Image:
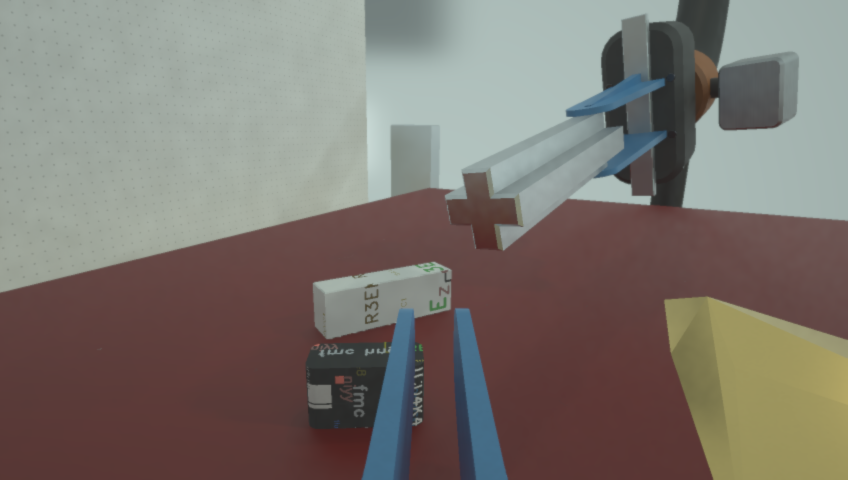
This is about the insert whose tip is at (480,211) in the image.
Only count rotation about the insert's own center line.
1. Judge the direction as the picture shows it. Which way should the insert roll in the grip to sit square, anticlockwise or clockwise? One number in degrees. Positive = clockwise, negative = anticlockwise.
0.0
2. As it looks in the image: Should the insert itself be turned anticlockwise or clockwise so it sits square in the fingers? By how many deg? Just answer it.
0.0 degrees
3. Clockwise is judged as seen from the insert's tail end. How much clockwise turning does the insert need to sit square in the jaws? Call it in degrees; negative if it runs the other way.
0.0
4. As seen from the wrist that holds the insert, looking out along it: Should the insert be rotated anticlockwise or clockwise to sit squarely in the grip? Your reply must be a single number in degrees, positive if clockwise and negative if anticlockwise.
0.0
